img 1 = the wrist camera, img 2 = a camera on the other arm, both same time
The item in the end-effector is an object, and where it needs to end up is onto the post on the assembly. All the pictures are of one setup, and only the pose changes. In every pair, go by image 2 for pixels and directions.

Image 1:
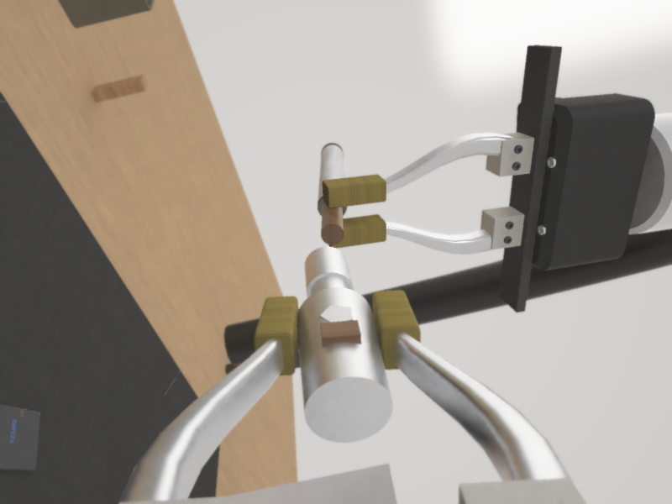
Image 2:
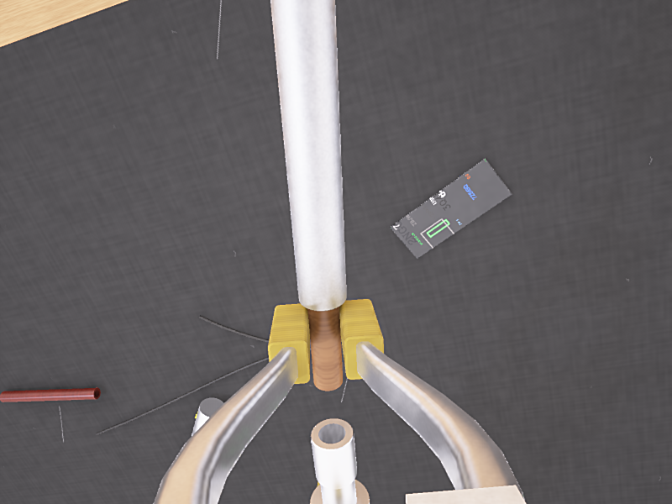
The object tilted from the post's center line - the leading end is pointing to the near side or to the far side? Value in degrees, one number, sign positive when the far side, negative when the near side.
5
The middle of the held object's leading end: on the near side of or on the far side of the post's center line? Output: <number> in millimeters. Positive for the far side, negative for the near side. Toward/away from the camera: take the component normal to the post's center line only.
2
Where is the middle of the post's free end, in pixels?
[328, 380]

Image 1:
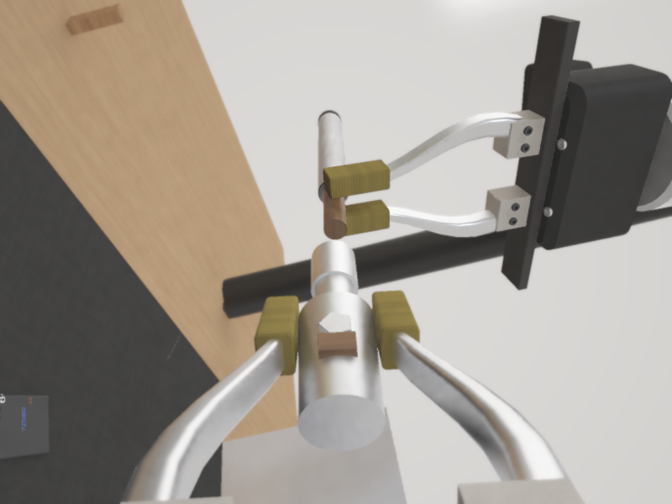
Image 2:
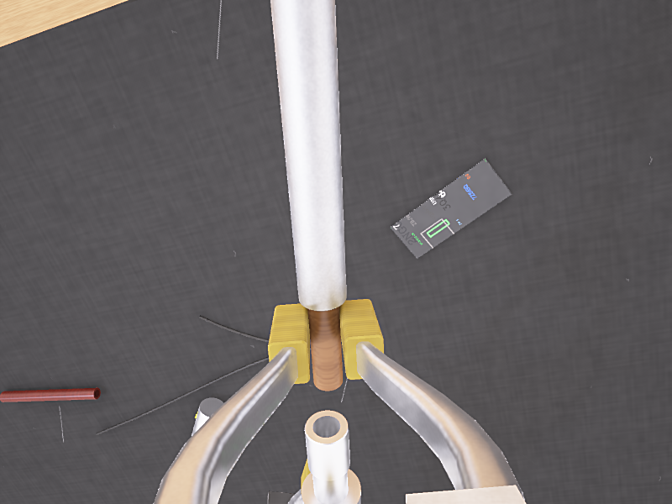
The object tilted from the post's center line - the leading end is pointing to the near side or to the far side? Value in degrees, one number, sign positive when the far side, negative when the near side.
0
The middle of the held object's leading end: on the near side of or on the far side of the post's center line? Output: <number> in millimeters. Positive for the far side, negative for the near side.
1
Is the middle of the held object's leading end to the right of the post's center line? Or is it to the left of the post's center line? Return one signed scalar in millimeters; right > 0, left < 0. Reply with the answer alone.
-2
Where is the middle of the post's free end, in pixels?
[328, 380]
